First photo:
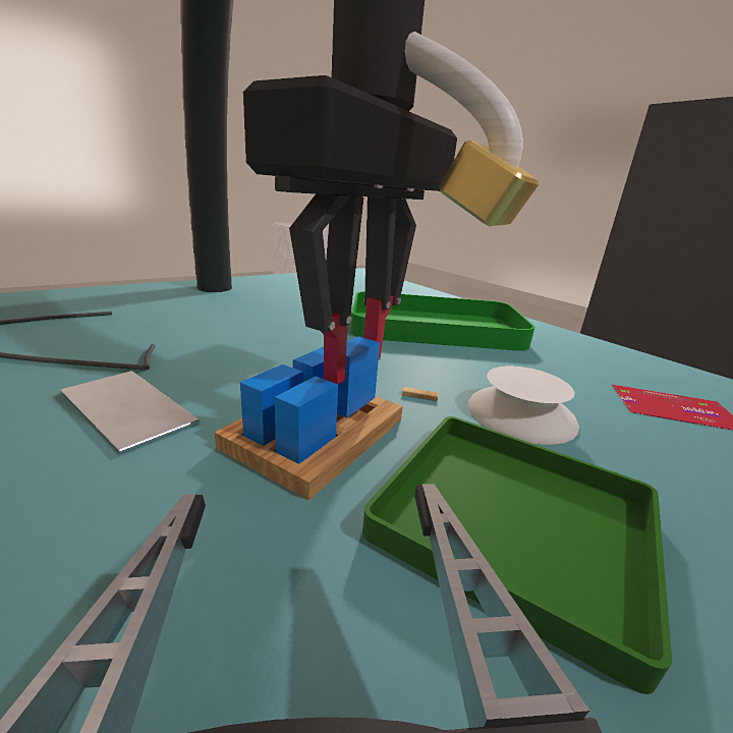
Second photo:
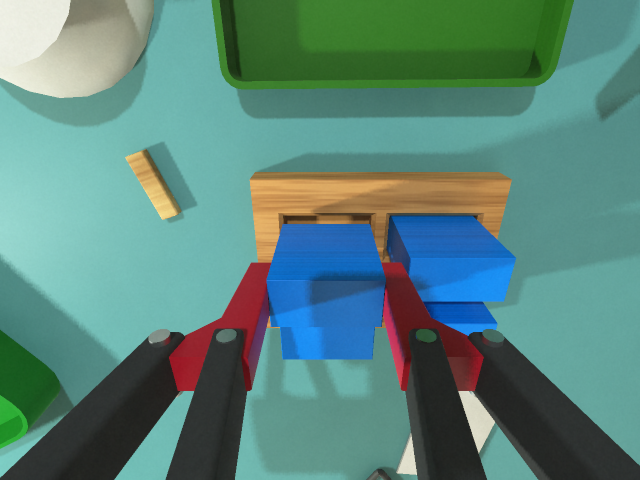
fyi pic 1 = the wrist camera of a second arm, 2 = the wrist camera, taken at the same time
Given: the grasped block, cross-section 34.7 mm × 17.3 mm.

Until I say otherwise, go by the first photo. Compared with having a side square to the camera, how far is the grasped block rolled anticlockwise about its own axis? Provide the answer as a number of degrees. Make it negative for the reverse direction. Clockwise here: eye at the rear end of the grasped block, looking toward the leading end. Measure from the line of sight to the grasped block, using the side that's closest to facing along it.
-33
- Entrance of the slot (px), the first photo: [349, 411]
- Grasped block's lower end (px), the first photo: [350, 403]
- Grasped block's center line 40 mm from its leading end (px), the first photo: [354, 349]
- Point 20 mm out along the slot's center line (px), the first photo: [351, 385]
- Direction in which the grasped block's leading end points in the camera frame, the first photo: [-0.07, 0.91, 0.40]
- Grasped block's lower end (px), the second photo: [326, 243]
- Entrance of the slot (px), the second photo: [327, 238]
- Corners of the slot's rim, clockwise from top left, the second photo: [282, 216], [372, 216], [369, 258], [285, 258]
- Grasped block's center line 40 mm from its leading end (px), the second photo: [326, 300]
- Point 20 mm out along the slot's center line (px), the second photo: [327, 261]
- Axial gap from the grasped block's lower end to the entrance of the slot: 0.006 m
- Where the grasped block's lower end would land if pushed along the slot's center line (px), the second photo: [326, 237]
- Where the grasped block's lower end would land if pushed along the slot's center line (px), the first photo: [350, 411]
